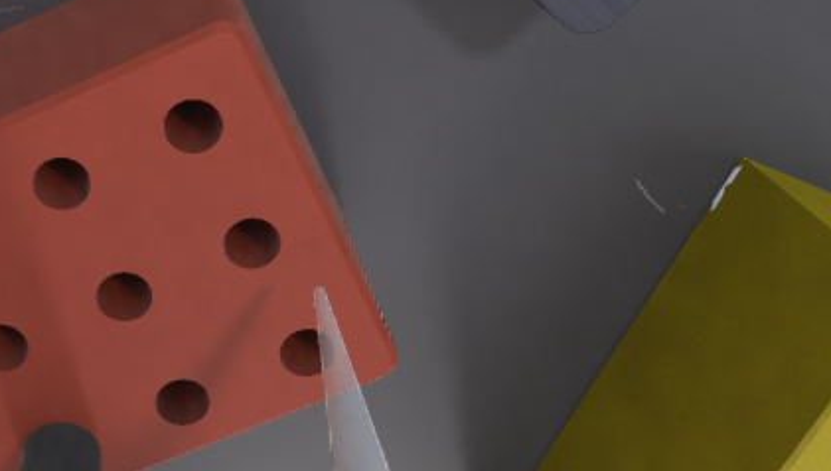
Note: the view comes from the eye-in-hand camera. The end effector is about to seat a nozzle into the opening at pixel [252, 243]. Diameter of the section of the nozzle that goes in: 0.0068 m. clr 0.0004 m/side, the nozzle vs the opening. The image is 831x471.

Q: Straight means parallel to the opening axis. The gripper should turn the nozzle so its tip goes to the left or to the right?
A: So the tip goes to the left.

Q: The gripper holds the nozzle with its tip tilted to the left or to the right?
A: The tip is tilted to the right.

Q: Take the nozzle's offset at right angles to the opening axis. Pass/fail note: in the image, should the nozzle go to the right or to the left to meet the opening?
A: To the left

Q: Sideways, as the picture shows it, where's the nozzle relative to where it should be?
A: Too far right

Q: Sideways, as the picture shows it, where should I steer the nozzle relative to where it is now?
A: Further left

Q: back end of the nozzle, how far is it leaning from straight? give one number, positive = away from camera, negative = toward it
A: +5°

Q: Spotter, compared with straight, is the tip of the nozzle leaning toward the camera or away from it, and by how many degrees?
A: Toward the camera, 5°

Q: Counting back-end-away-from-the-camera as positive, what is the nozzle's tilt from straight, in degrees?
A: 5 degrees
